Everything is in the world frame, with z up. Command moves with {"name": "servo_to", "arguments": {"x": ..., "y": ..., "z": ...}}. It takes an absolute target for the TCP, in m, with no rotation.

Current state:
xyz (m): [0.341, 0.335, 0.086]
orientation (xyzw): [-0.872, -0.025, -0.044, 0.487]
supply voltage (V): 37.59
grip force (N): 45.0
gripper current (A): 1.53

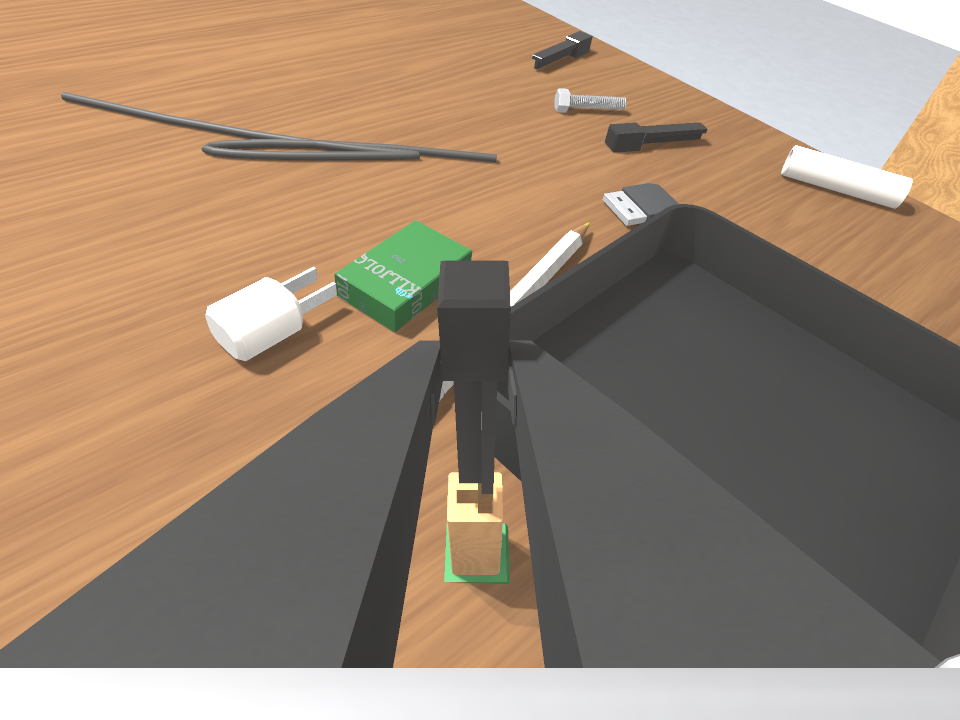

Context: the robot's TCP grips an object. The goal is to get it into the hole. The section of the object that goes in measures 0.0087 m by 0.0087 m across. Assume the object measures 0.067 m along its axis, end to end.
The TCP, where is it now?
[0.341, 0.335, 0.086]
